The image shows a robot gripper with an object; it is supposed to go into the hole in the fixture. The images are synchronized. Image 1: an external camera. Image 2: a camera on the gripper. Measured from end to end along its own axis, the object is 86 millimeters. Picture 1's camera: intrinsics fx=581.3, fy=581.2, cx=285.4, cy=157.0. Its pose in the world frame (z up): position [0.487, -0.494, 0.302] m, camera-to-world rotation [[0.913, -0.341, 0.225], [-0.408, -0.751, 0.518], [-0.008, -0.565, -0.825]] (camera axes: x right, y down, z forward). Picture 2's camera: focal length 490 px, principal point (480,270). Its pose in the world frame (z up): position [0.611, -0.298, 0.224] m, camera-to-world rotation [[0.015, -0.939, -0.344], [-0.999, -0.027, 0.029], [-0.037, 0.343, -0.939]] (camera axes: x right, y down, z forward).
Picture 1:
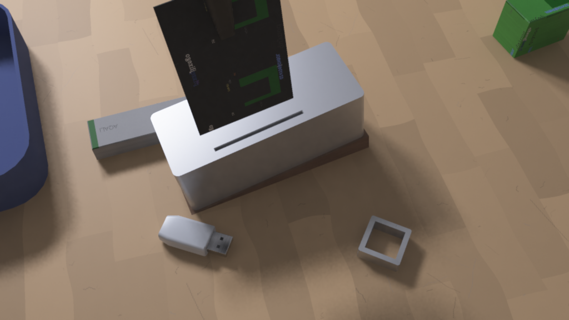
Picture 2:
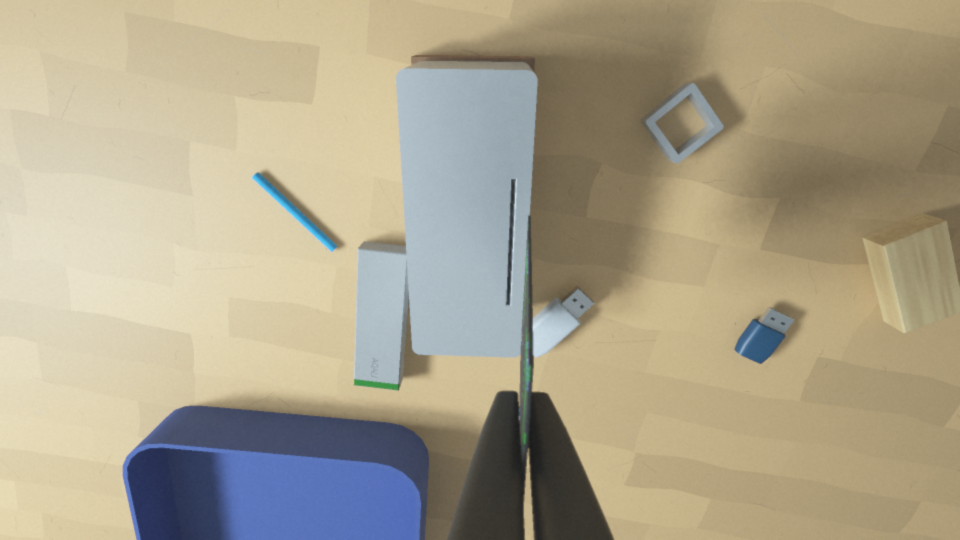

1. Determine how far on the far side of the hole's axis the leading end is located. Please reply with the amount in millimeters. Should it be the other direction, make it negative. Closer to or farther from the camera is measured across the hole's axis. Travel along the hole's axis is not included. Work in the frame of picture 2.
+5.9
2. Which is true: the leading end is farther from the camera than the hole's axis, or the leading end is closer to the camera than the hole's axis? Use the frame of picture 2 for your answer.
Farther
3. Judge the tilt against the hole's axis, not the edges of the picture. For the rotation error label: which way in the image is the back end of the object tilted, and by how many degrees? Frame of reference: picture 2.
Left, 3°
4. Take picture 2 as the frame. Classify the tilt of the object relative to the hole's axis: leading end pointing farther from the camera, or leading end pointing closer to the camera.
Farther
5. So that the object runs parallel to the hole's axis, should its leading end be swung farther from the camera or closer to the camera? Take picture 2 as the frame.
Closer
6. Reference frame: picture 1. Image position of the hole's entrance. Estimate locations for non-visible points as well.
(259,130)
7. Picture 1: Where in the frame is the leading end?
(247,116)
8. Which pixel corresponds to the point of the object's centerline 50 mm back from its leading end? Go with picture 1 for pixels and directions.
(230,48)
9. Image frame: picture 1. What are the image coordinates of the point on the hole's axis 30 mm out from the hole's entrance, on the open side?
(250,98)
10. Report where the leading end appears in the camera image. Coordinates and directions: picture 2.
(525,286)
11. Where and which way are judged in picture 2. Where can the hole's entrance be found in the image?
(510,246)
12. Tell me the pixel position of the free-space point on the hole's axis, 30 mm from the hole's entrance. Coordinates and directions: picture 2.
(512,281)
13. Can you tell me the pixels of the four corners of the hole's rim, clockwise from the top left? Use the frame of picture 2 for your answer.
(511,180), (515,181), (510,304), (506,304)
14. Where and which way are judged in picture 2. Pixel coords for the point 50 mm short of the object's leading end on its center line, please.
(524,369)
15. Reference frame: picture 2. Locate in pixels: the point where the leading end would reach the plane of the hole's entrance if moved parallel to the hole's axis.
(522,258)
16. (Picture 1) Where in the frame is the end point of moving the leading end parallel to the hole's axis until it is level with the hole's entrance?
(254,140)
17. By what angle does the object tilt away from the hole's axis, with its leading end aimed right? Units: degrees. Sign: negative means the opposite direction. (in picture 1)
-1
